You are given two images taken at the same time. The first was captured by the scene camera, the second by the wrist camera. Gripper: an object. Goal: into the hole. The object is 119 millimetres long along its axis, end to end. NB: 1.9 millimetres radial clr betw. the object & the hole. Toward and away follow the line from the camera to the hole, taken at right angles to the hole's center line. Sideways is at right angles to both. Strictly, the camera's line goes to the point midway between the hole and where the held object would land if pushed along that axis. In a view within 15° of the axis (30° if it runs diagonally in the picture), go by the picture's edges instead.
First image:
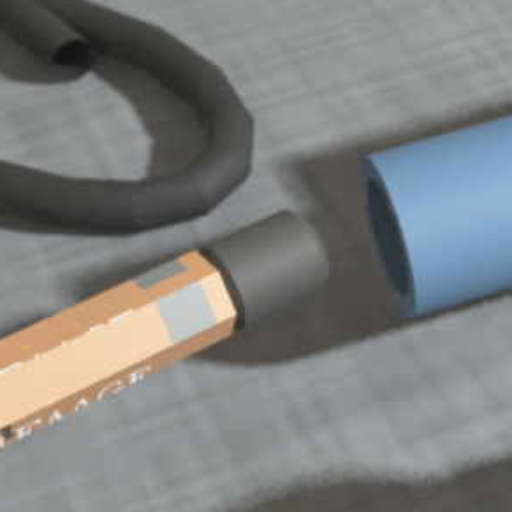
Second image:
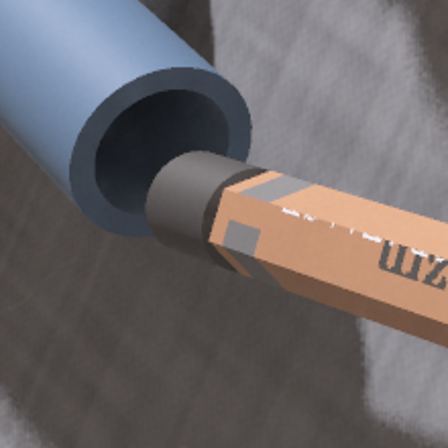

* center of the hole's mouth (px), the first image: (387, 237)
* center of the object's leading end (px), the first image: (309, 246)
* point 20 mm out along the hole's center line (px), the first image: (208, 289)
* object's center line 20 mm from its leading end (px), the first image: (144, 325)
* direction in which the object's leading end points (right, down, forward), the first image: [0.79, -0.39, 0.47]
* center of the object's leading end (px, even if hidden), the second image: (188, 199)
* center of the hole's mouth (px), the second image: (163, 152)
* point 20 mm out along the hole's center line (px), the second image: (256, 243)
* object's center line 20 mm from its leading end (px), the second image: (305, 238)
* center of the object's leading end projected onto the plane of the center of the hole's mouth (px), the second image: (150, 162)
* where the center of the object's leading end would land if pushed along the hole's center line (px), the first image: (382, 225)
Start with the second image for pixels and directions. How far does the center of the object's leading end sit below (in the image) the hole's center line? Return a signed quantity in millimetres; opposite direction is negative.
1.5
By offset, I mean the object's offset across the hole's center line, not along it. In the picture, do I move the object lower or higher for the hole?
Move it higher in the picture.
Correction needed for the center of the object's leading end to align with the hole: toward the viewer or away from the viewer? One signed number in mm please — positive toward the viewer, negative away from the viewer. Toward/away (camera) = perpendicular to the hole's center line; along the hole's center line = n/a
-0.1
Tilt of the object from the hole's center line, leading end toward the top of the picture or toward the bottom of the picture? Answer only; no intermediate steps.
down
